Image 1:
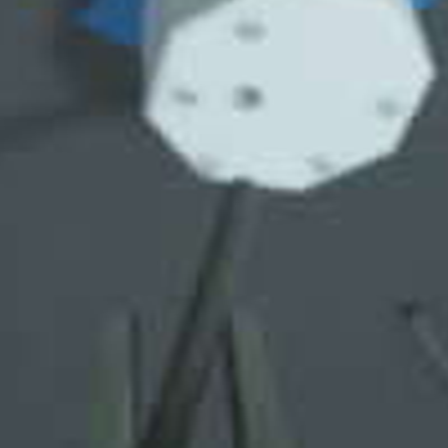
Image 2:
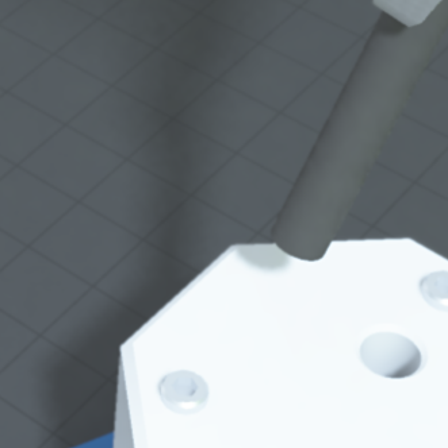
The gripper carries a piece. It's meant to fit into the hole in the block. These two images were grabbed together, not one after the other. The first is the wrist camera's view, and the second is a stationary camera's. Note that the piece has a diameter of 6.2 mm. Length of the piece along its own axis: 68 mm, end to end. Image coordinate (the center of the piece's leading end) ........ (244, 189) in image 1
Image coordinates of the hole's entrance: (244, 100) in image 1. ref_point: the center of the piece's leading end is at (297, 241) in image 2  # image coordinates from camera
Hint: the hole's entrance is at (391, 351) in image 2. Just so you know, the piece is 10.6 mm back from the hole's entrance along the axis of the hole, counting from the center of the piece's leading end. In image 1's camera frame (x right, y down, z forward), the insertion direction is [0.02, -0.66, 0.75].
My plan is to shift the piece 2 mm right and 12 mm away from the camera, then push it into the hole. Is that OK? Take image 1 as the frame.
No. That move goes the wrong way. Tilt the piece's back end 13° right and 14° away from the camera, pivoting on its leading end. Shift the piece 2 mm right and 12 mm towards the camera. Then guide it straight in.
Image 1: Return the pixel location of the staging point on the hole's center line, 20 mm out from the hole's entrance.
(254, 185)
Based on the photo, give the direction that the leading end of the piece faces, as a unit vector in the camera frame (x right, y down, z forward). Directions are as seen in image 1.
[0.29, -0.48, 0.83]
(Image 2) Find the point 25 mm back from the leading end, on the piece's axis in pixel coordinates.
(397, 52)
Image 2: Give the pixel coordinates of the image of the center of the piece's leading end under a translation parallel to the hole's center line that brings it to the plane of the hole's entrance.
(287, 308)
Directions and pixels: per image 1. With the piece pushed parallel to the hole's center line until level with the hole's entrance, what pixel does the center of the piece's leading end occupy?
(239, 146)
